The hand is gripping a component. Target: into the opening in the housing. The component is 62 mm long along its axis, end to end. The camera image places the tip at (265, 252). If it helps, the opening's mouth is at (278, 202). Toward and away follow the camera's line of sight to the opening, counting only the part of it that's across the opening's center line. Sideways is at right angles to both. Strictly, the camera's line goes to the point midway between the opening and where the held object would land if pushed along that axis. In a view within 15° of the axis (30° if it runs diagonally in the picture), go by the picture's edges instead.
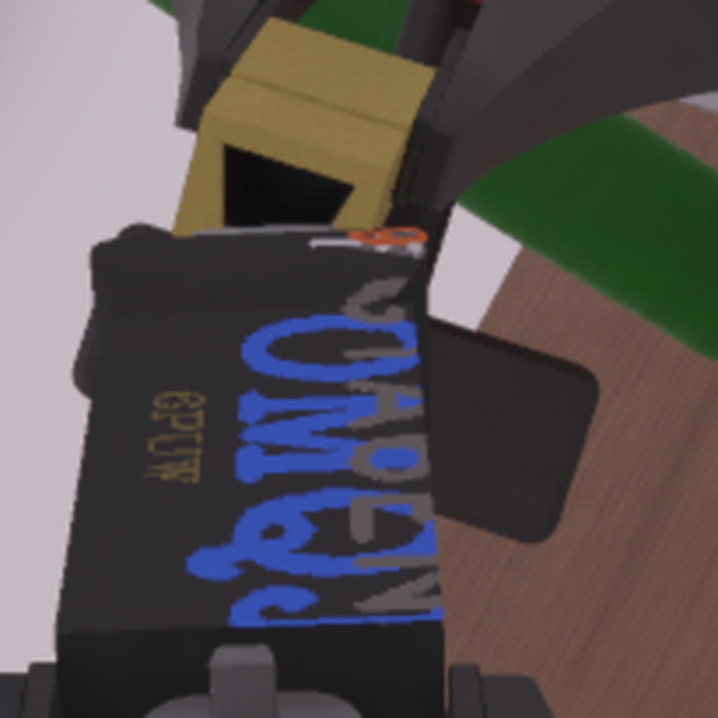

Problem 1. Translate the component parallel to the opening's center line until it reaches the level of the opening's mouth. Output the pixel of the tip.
(299, 189)

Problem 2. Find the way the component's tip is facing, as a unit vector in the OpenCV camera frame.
[0.01, -0.42, 0.91]

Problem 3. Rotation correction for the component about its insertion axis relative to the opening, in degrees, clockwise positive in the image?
+17

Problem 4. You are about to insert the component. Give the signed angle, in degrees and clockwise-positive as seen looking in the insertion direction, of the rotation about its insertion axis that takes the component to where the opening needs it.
+17°

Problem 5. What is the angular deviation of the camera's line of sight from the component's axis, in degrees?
24°

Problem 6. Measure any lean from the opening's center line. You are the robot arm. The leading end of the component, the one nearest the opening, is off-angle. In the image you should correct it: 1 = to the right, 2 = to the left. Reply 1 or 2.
1

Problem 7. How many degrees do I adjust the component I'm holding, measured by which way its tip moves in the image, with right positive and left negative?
11°

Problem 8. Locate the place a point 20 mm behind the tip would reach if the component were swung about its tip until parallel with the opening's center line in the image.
(194, 379)

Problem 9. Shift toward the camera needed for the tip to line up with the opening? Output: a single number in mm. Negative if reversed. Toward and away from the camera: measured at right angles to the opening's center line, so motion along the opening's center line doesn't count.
-1.6

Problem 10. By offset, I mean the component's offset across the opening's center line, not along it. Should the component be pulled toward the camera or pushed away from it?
pushed

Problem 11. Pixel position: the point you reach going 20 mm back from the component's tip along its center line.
(261, 395)

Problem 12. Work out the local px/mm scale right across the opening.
14.8

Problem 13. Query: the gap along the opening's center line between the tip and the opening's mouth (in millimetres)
11.7 mm
